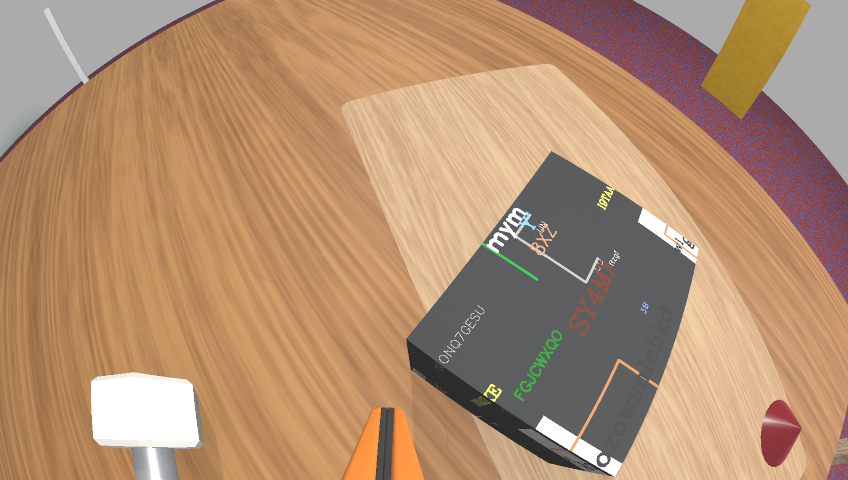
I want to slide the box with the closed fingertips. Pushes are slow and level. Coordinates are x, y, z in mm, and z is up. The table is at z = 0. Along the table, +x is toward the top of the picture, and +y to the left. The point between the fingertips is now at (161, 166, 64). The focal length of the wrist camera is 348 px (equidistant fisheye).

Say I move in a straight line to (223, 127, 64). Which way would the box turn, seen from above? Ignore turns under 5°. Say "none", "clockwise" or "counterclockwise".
clockwise

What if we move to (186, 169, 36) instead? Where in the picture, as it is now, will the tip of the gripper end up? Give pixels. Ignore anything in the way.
(389, 357)

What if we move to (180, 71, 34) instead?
(603, 360)

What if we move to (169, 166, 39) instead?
(393, 395)

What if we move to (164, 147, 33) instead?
(440, 408)

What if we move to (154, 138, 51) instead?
(469, 432)

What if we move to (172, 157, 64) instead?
(416, 383)

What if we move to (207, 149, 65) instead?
(439, 285)
